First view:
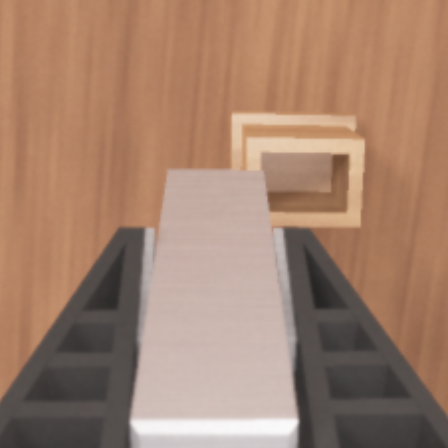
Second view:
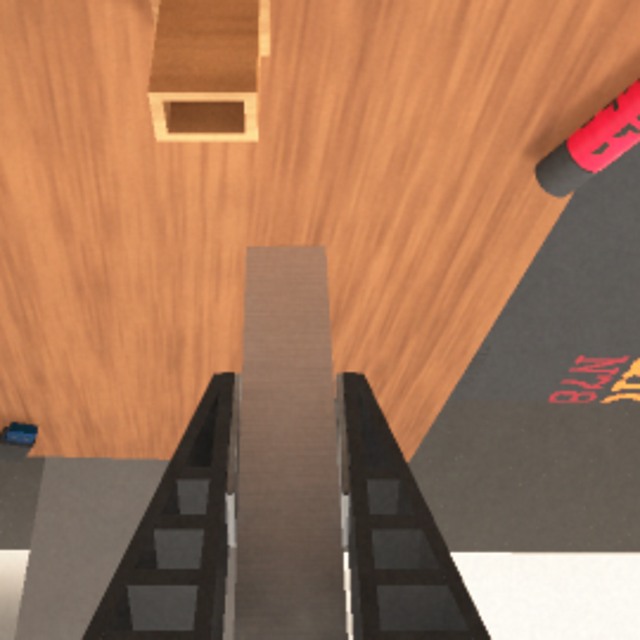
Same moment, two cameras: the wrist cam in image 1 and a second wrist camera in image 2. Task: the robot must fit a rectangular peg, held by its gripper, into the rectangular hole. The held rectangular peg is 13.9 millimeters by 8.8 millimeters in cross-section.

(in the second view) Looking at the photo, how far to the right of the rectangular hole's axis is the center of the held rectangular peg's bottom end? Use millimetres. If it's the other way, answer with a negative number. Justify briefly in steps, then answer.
Leading end at (286, 259), rectangular hole at (204, 117)
Gap along the axis ≈ 30.0 mm
Pushed straight in, it lands at (286, 124)
Its miss has a component of 81.6 px right
Scale that way ≈ 5.03 px/mm
Offset = 81.6 / 5.03 = 16.2 mm
Answer: 16.2
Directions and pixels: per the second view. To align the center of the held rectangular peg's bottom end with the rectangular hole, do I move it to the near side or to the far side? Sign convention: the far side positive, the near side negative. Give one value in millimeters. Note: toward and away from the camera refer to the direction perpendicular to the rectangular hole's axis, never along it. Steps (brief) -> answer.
Leading end at (286, 259), rectangular hole at (204, 117)
Gap along the axis ≈ 30.0 mm
Pushed straight in, it lands at (286, 124)
Its miss has a component of 4.3 px to the far side
Scale that way ≈ 3.06 px/mm
Offset = 4.3 / 3.06 = 1.4 mm
Answer: -1.4
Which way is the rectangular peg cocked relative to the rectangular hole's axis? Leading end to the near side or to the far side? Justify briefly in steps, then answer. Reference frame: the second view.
If it were straight, the rectangular peg would be seen about 61° from end-on
It's seen about 51° from end-on
Its back end leans 61 - 51 = 10° to the near side, so its leading end points to the far side
Answer: far side
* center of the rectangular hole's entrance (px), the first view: (304, 183)
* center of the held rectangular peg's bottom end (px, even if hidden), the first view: (215, 197)
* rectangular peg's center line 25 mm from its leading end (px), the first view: (215, 263)
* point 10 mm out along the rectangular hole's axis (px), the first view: (310, 192)
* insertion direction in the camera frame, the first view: [-0.04, -0.27, 0.96]
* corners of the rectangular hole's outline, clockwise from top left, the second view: (162, 100), (244, 100), (245, 133), (167, 133)
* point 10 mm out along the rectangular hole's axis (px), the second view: (201, 158)
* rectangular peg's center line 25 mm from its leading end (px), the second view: (287, 387)
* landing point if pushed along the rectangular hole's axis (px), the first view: (214, 169)
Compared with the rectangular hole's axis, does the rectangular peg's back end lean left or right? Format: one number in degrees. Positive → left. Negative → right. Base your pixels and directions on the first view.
1
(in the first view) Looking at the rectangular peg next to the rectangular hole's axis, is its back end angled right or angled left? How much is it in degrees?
1° left
